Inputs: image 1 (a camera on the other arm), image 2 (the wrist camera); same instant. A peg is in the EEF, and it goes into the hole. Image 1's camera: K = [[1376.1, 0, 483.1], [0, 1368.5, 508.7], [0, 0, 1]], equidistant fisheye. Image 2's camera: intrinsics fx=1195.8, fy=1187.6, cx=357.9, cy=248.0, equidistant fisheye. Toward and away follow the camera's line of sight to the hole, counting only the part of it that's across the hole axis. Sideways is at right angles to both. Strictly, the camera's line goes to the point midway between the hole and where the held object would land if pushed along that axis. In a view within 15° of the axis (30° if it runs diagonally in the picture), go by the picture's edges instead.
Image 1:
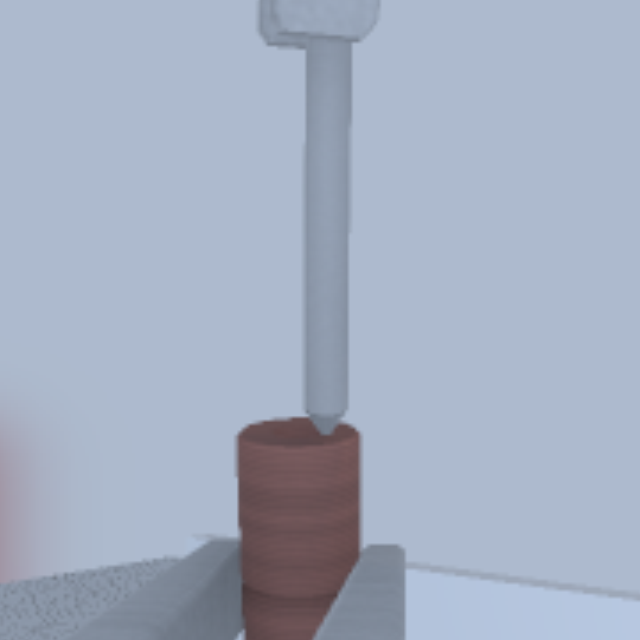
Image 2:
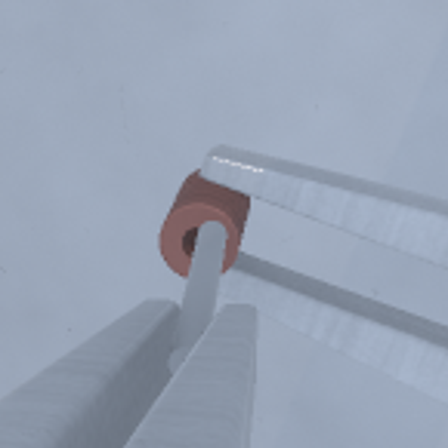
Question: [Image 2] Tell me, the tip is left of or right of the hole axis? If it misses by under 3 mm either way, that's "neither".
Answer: neither

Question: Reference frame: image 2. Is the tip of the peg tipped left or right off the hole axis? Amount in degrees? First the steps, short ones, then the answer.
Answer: Tip at (213, 229)
30 mm back along its center line: (199, 302)
If it were straight, that would be at (188, 303)
The difference has a component of 9.6 px right
At about 8.23 px/mm, that's 9.6 / 8.23 = 1.2 mm
Its tail end leans asin(1.2 / 30) = 2° that way, so its tip points left
=> 2 deg left

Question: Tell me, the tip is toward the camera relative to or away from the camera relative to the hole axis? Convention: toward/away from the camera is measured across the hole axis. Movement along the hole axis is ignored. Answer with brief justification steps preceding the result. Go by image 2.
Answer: Image 2: tip at (213, 229), hole at (198, 243)
Image 1: tip at (325, 434), hole at (298, 431)
Let g be the gap along the axis, d the offset away from image 2's camera, and s the offset to the right in image 2
s ≈ 1.3 mm
In image 2 it looks -2.7 mm out along the axis: 0.33 g + 0.94 d - 0.01 s = -2.7
In image 1 it looks -0.3 mm out along the axis: 0.97 g + 0.05 d - 0.24 s = -0.3
Solving: g = 0.2 mm, d = -2.9 mm
=> Toward

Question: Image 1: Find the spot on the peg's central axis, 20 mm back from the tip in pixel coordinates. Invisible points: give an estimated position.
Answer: (326, 223)

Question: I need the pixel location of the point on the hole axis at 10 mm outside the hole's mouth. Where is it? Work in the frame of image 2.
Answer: (190, 266)

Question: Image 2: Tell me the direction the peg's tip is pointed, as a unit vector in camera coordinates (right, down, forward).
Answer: [-0.06, -0.31, 0.95]

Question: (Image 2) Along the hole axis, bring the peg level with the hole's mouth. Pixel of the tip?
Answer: (213, 228)

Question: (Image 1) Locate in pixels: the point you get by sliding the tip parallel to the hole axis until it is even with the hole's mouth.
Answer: (325, 436)

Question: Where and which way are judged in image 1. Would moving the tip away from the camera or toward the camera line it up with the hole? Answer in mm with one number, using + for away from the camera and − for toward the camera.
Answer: 1.9
